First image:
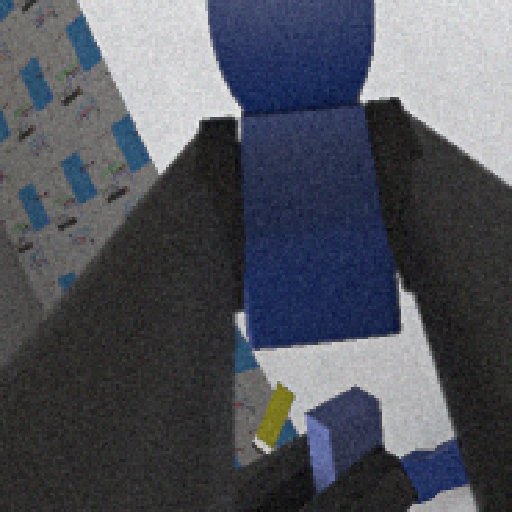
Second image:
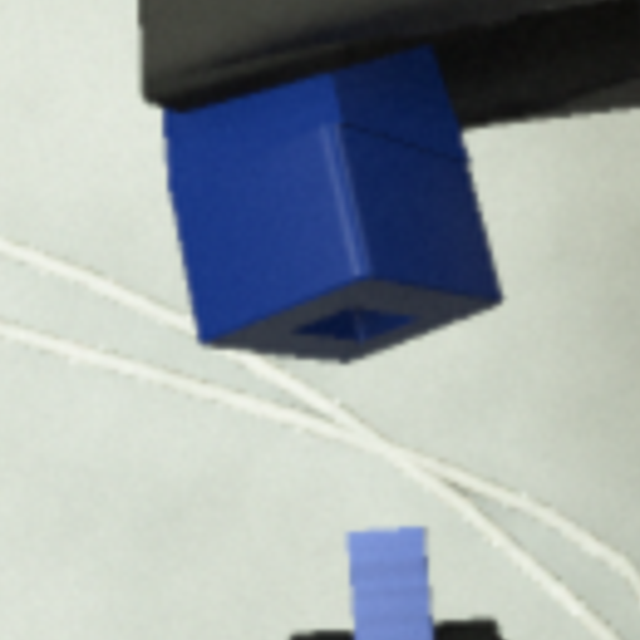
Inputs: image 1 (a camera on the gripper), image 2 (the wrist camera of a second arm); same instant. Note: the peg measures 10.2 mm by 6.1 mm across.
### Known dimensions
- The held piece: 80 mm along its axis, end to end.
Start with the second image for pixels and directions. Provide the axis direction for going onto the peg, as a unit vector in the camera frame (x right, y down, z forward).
[0.08, 0.94, -0.34]

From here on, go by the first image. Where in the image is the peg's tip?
(342, 406)

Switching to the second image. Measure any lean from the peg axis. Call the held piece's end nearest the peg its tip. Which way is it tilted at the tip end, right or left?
right

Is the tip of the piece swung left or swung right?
It's swung right.

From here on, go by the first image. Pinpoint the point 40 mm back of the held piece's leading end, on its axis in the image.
(295, 62)

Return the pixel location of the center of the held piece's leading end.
(323, 321)

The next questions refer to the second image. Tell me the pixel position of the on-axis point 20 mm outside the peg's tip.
(365, 289)

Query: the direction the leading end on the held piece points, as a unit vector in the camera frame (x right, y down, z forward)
[0.21, 0.88, -0.43]

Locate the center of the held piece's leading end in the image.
(356, 325)

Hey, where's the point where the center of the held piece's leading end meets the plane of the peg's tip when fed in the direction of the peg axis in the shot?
(372, 531)

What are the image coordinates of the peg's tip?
(385, 530)

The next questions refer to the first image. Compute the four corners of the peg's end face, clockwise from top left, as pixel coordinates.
(304, 412), (355, 385), (381, 400), (328, 429)

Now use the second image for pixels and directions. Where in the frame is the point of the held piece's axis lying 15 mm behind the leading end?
(318, 157)

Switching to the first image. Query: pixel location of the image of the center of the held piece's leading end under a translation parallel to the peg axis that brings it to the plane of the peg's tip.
(332, 407)

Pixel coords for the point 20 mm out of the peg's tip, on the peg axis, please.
(331, 304)

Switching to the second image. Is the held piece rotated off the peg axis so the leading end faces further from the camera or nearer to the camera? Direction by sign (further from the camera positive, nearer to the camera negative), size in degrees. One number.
-6

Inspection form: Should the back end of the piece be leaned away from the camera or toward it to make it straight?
The back end should be leaned 6° toward the camera.

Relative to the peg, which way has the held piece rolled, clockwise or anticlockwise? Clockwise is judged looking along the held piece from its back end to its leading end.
Clockwise
